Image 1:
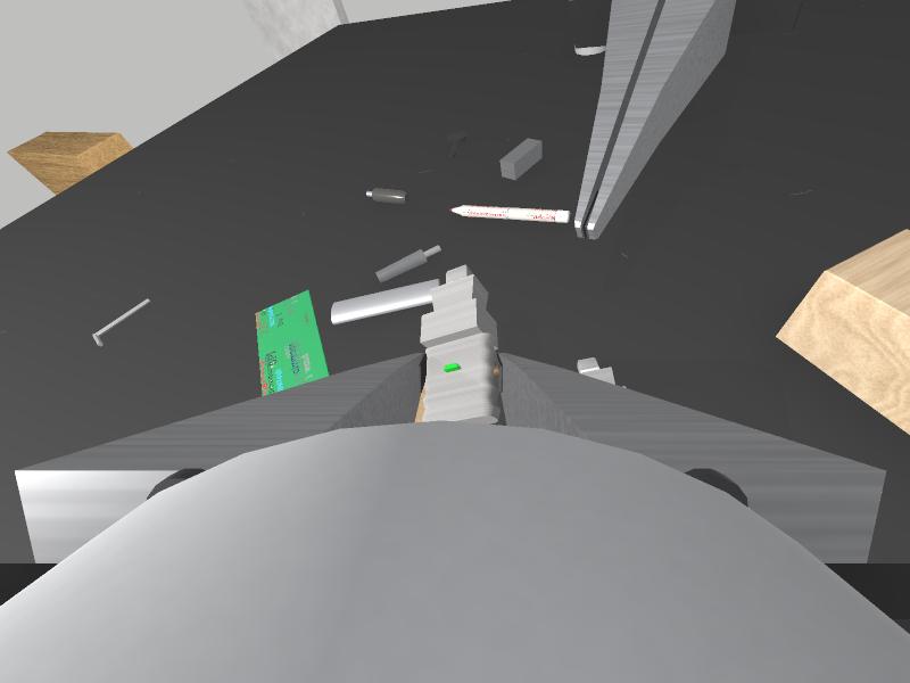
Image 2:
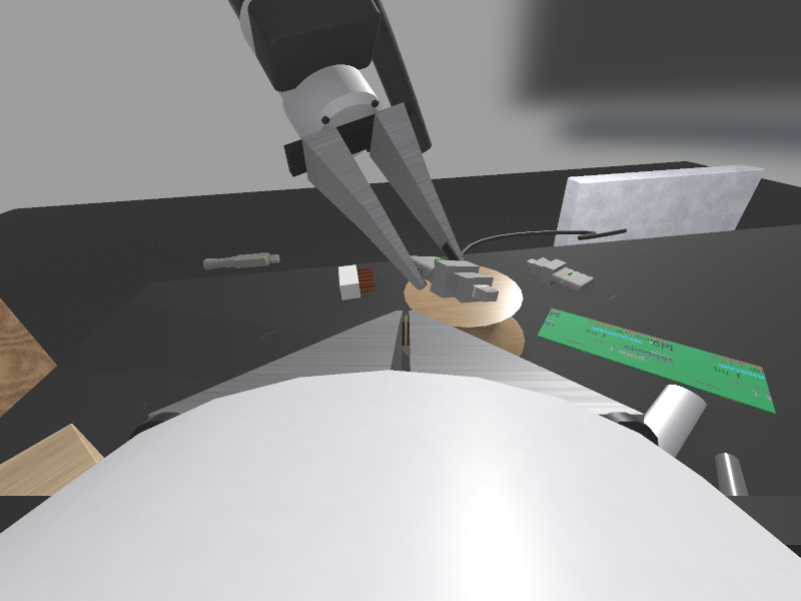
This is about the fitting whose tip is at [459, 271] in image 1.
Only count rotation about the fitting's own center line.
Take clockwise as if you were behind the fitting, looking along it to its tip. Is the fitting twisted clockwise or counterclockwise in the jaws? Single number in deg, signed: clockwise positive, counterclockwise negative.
-28
